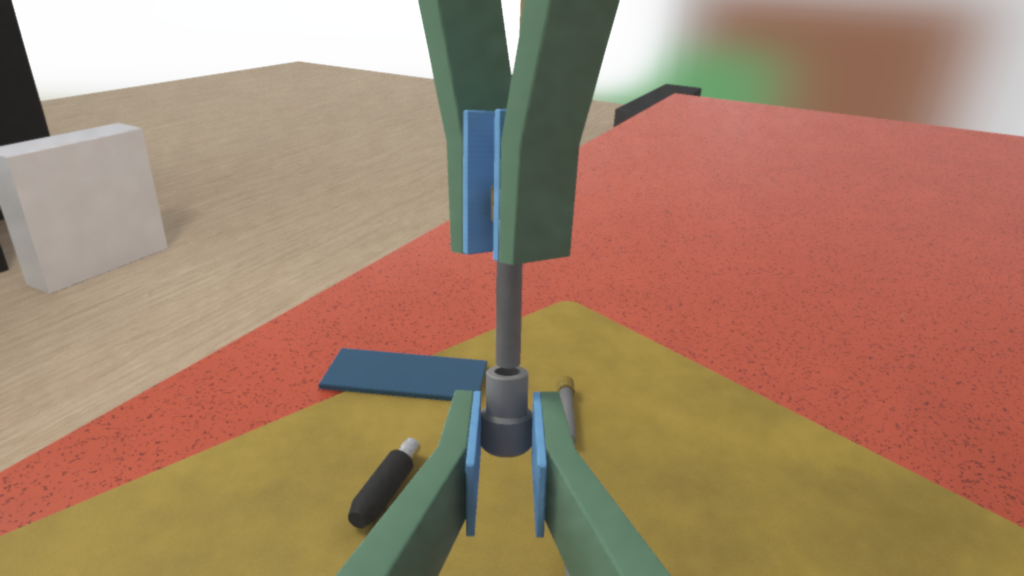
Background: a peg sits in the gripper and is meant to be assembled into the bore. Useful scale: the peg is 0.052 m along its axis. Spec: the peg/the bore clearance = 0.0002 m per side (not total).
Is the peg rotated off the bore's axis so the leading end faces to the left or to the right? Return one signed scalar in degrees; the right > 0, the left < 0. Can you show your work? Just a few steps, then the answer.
Leading end at (507, 362)
20 mm back along its center line: (509, 298)
If it were straight, that would be at (509, 296)
The difference has a component of 0.0 px to the left
At about 3.52 px/mm, that's 0.0 / 3.52 = 0.0 mm
Its rear end leans asin(0.0 / 20) = 0° that way
=> 0
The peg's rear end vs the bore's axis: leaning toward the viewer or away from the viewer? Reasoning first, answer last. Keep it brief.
If it were straight, the peg would be seen about 71° from end-on
It's seen about 64° from end-on
Its rear end leans 71 - 64 = 7° toward the viewer, so its leading end points away from the viewer
=> toward
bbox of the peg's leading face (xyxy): [495, 357, 520, 368]
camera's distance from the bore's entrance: 19.5 cm
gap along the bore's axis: 2.2 mm
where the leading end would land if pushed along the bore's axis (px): (507, 369)
